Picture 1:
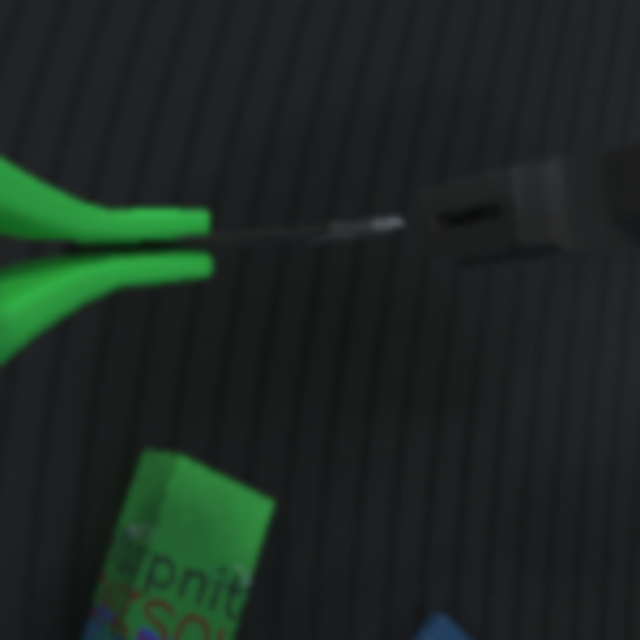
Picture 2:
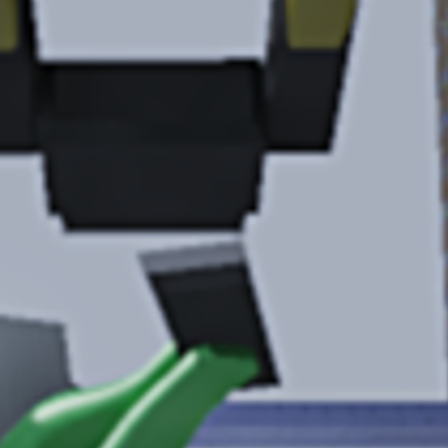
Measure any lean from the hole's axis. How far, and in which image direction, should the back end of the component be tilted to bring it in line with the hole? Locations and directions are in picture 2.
12° to the left
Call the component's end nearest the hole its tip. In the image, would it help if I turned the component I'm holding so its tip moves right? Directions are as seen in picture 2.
Yes
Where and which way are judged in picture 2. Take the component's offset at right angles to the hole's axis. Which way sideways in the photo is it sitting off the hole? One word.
right
